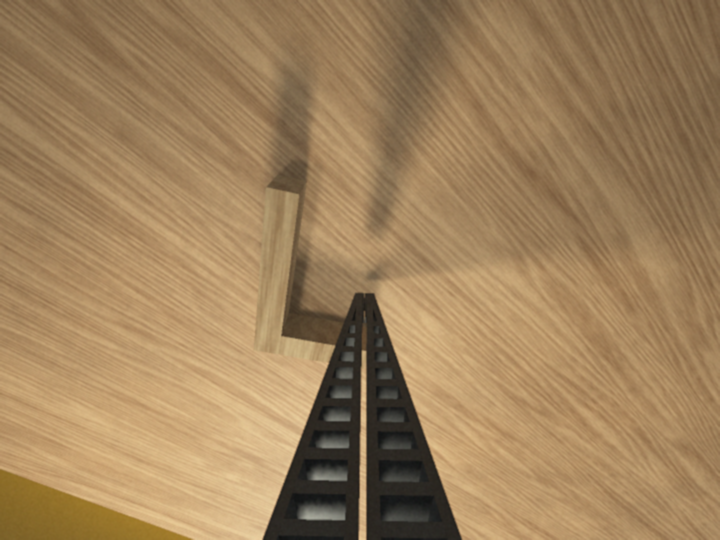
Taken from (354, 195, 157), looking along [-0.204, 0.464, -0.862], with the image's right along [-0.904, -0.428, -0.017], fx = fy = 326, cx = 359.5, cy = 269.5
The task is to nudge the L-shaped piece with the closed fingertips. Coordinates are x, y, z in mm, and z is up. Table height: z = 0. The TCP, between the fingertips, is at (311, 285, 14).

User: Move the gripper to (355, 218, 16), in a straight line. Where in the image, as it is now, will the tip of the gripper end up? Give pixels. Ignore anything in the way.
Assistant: (338, 136)

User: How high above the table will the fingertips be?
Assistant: 16 mm

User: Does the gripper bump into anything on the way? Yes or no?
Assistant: No

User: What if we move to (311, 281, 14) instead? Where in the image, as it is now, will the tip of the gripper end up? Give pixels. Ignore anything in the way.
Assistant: (368, 289)
